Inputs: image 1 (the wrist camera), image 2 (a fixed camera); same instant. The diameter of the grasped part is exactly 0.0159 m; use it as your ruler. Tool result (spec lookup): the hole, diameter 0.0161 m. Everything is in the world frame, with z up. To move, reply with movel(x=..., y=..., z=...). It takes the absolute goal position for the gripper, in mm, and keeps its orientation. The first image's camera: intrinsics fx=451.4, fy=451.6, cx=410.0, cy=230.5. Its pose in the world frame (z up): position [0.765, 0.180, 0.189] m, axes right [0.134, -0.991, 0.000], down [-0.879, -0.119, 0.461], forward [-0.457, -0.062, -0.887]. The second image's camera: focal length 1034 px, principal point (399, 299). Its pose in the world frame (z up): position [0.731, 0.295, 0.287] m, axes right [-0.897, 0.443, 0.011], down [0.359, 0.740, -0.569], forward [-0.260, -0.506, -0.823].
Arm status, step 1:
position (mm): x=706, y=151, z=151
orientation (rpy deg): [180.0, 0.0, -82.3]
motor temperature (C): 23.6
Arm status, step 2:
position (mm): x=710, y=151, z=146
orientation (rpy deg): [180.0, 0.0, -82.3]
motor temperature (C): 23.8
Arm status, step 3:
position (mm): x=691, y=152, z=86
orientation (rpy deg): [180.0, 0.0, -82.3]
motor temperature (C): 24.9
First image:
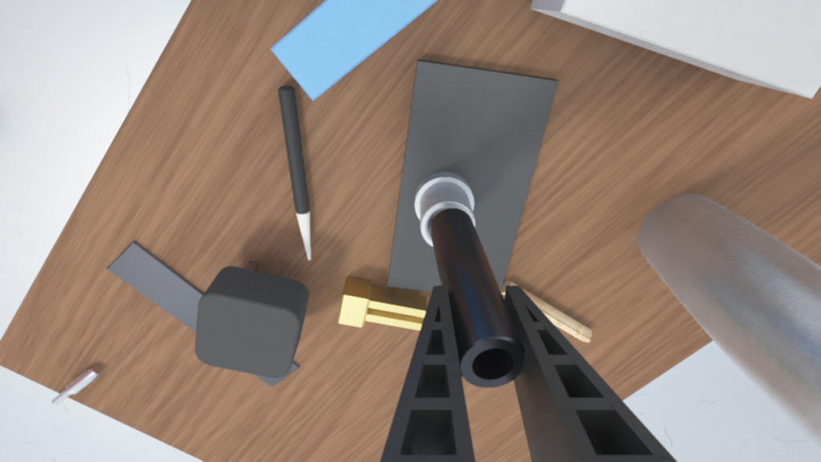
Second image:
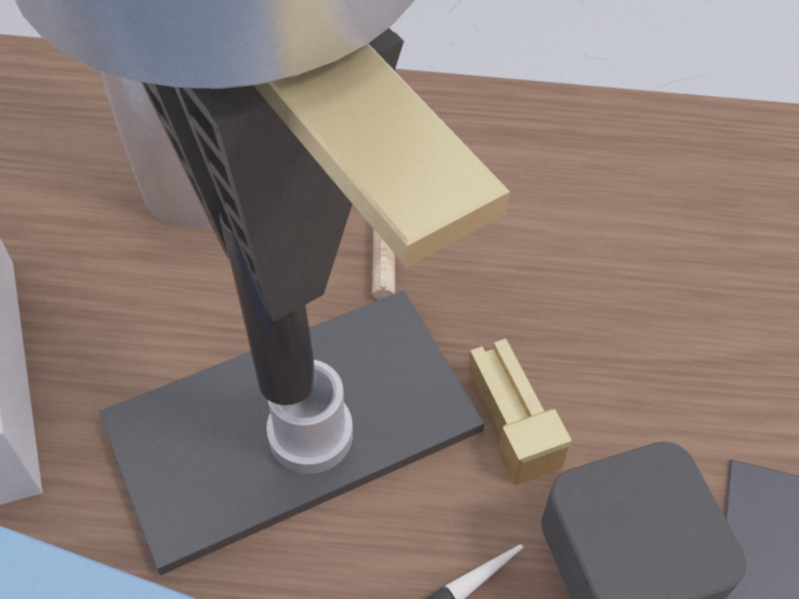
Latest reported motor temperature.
24.9 C
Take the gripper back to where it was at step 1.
movel(x=706, y=151, z=151)
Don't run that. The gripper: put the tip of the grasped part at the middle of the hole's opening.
movel(x=686, y=152, z=76)
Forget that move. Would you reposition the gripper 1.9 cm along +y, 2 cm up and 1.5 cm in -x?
movel(x=676, y=171, z=106)
